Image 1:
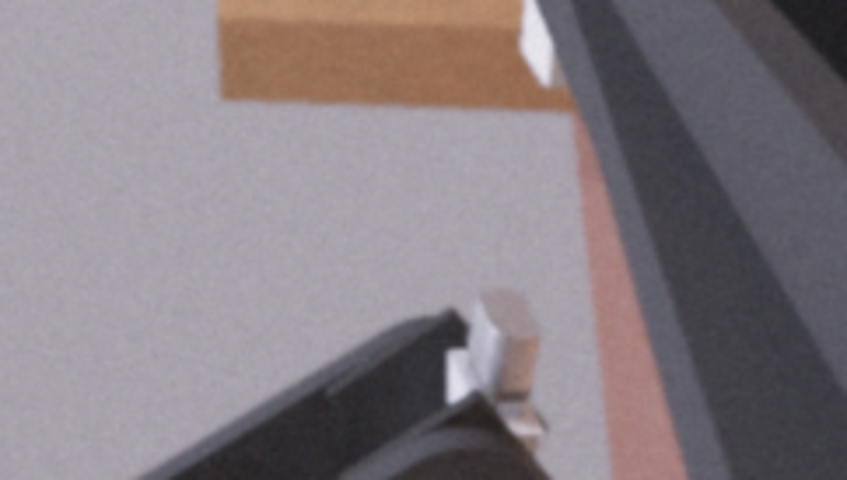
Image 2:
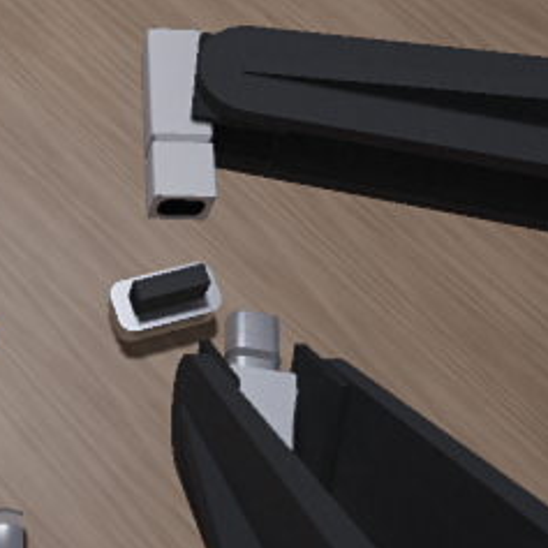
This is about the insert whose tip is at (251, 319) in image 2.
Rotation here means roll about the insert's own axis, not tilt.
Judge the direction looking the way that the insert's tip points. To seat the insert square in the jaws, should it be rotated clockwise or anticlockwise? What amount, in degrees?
anticlockwise, 6°

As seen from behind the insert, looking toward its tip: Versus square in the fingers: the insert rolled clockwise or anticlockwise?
clockwise

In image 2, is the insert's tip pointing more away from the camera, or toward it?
away
